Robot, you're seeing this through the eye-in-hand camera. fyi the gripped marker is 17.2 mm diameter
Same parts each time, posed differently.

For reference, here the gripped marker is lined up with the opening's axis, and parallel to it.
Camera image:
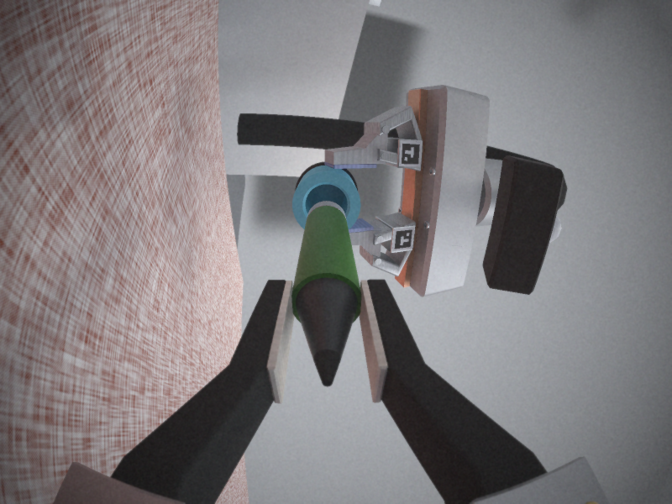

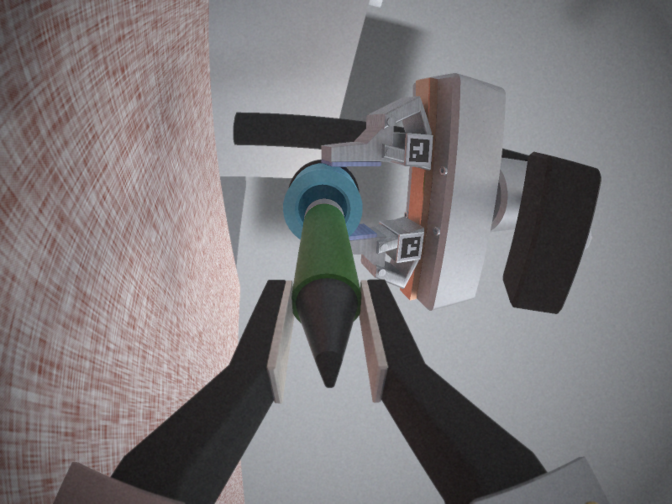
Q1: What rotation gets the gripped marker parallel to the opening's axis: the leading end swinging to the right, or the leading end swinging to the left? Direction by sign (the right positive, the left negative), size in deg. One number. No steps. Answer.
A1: 1
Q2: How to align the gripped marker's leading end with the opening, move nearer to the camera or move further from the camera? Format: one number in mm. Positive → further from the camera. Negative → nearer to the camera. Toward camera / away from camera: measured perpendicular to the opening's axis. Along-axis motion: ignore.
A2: -3
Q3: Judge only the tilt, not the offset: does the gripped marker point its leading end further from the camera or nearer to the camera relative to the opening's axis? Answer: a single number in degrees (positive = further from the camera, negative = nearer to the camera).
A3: -1
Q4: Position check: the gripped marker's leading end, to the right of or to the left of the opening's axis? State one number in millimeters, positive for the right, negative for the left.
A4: 1

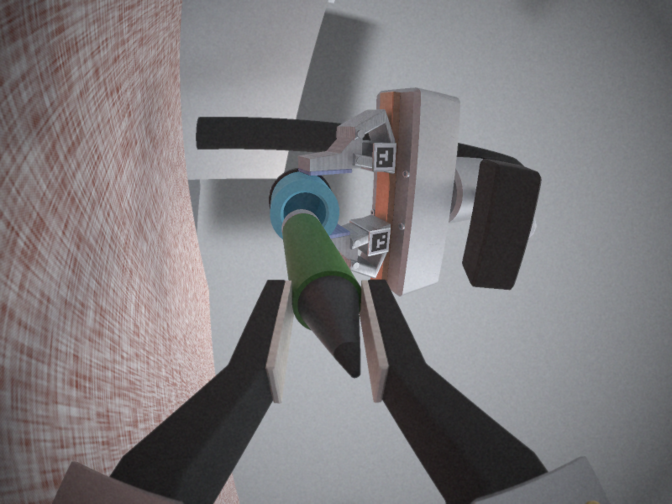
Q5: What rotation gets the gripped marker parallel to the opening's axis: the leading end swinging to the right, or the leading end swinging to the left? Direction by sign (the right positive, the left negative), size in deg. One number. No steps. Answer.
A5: 2
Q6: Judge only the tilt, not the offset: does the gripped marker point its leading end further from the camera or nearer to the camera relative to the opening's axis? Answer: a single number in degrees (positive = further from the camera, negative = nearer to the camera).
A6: 3
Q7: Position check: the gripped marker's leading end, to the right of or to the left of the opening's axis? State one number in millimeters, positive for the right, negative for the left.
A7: -4

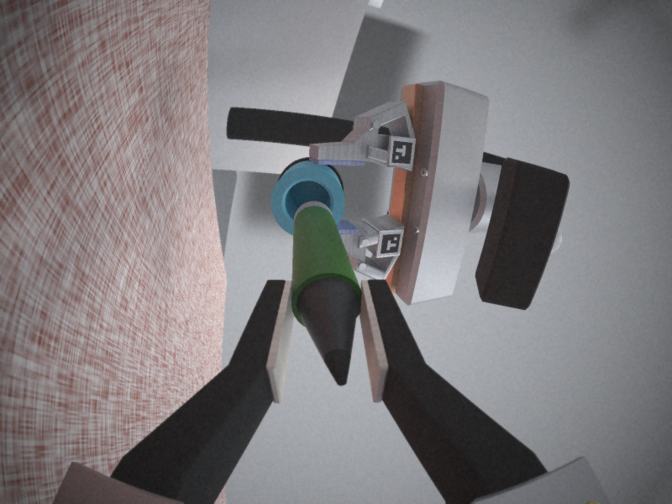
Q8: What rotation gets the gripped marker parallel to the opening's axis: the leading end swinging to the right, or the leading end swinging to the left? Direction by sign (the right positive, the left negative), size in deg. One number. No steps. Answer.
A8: 4
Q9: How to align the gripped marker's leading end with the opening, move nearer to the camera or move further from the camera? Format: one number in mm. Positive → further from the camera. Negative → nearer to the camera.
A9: -4
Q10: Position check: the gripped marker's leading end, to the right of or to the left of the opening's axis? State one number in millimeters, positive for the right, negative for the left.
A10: 3

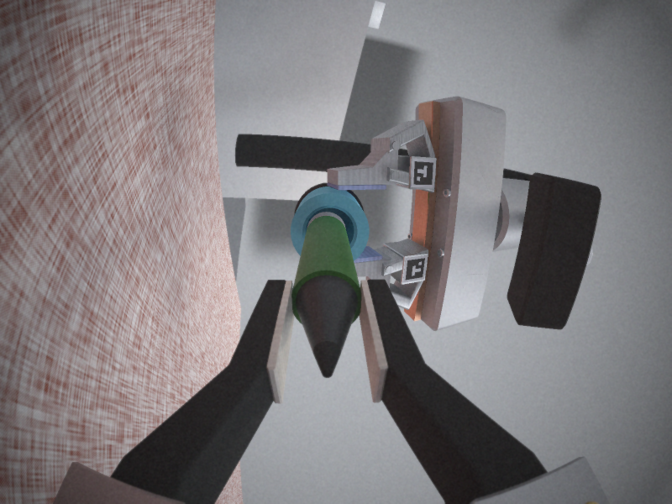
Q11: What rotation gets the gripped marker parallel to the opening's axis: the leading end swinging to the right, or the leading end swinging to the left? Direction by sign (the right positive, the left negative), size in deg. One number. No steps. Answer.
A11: 0
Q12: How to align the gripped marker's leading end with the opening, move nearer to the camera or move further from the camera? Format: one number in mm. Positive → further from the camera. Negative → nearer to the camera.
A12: 1
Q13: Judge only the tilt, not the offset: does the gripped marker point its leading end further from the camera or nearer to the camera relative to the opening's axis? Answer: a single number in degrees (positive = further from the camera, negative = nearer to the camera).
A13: 0
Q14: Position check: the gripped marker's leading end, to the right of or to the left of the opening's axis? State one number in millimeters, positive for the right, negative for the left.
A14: -2

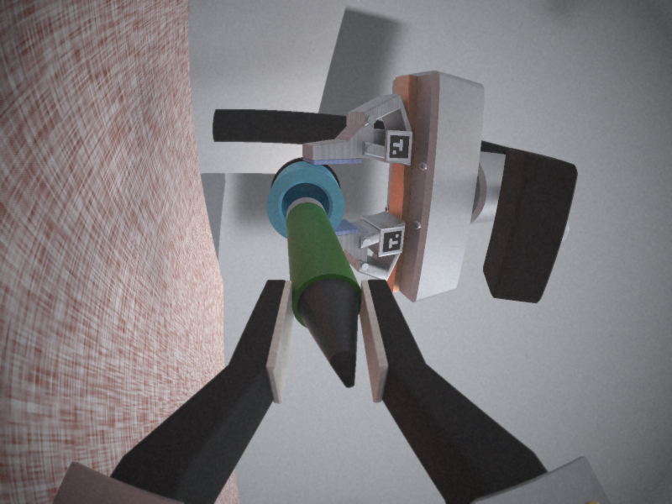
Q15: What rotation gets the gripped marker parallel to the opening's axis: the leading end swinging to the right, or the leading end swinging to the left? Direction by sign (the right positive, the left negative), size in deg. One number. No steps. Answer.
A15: 4
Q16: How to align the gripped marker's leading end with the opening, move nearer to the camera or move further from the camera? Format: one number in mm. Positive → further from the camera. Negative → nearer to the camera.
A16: -2
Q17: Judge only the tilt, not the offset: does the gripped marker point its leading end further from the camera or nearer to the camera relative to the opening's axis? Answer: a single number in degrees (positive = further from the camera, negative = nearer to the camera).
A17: -1
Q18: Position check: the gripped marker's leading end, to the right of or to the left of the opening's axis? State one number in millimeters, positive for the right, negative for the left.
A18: 0

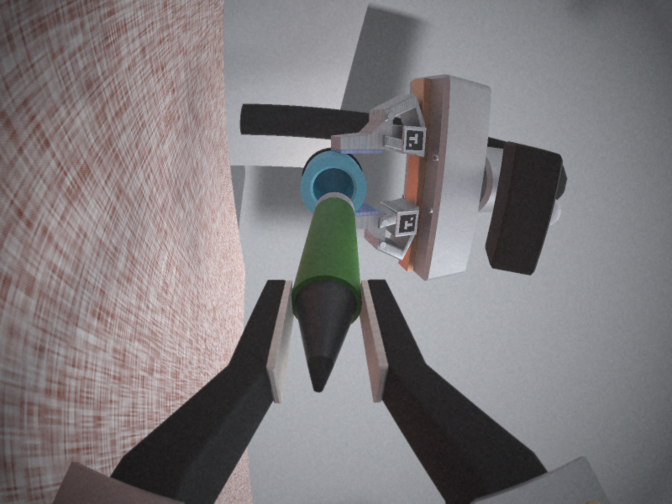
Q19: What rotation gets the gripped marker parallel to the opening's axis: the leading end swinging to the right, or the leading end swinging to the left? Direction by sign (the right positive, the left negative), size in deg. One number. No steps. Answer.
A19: -3
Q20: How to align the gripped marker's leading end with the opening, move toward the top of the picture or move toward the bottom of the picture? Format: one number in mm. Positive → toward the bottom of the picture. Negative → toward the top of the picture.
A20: -3
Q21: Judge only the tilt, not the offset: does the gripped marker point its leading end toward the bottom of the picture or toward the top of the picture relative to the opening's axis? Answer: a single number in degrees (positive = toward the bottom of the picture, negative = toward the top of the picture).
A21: -2
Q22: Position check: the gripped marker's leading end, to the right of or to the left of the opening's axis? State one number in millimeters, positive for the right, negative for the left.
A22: 0

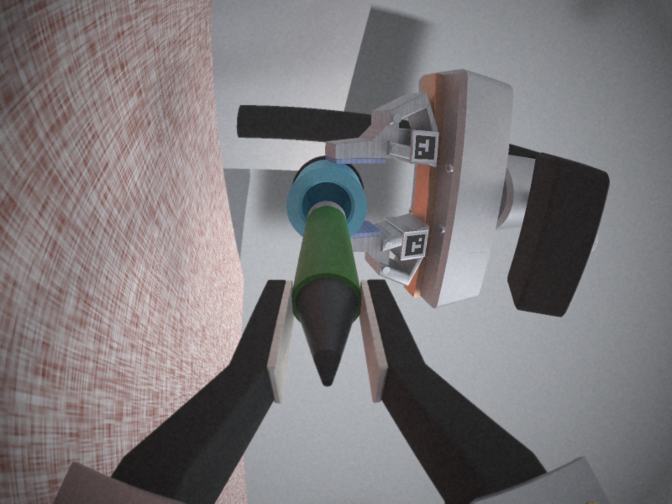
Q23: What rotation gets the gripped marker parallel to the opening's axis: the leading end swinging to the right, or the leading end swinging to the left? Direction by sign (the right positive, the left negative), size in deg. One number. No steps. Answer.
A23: 1
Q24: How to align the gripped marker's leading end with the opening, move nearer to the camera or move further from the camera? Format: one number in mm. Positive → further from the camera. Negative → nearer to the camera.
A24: -5
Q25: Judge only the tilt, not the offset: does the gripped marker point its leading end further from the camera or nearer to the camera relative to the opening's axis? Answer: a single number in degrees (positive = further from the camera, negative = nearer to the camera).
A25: 1
